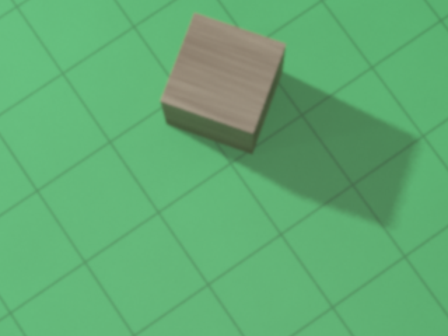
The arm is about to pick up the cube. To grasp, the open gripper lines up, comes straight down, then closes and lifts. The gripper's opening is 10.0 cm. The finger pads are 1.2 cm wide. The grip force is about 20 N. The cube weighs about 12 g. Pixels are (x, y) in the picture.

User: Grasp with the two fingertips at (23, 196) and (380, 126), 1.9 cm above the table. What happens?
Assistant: A finger catches its edge, and pushes it aside.
